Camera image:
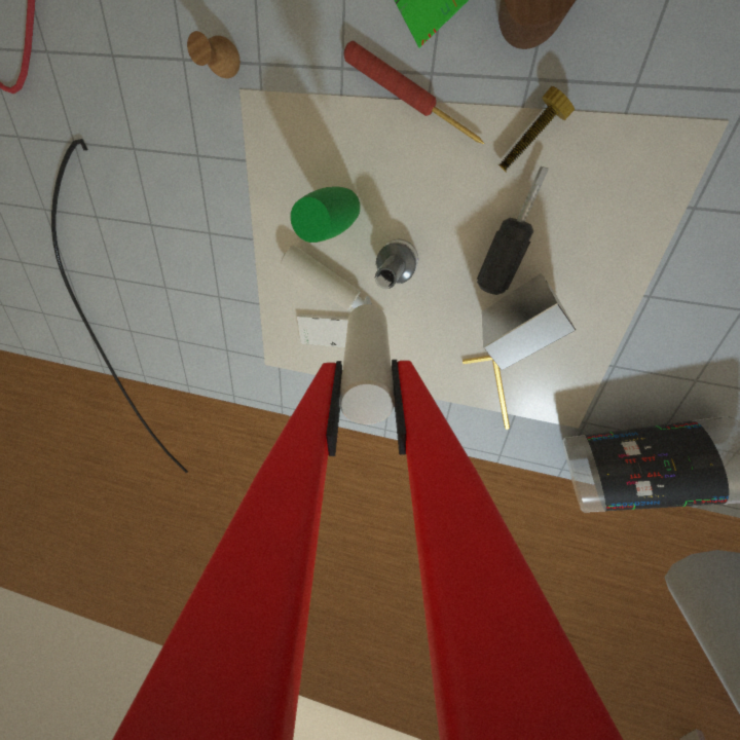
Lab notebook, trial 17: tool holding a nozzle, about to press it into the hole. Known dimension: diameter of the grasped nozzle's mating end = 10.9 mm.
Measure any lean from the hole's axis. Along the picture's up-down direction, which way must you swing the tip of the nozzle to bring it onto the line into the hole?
Downward
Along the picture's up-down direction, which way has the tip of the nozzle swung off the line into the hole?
Upward
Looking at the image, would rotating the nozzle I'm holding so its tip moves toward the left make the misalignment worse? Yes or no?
Yes
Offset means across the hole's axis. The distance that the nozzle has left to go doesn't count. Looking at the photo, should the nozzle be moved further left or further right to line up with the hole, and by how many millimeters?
Further right, 1.6 mm
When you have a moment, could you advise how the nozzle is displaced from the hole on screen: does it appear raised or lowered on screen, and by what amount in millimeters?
Raised, 1.2 mm
